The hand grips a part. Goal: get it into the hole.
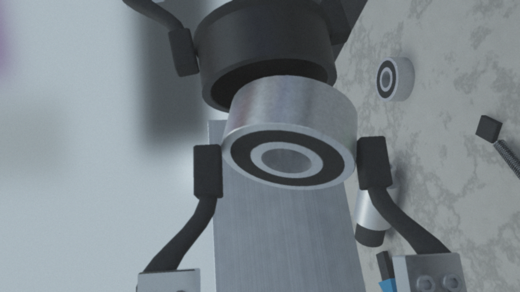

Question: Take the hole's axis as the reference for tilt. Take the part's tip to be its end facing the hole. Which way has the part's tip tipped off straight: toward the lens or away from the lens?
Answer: Away from the lens, by 16°.
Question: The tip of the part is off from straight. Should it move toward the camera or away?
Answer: toward
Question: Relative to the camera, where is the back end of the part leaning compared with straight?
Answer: Toward the camera
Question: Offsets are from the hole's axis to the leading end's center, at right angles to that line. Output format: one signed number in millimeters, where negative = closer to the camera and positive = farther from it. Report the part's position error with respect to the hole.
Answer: -5.8
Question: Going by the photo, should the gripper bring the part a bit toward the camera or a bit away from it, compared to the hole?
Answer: A bit away from the camera, 5.8 mm.
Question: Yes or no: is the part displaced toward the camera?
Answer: Yes
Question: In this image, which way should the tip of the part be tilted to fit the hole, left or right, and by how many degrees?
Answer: Left, 15 degrees
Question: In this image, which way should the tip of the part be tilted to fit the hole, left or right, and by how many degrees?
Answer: Left, 15 degrees
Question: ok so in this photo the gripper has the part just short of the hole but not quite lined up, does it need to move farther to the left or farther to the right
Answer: farther to the left
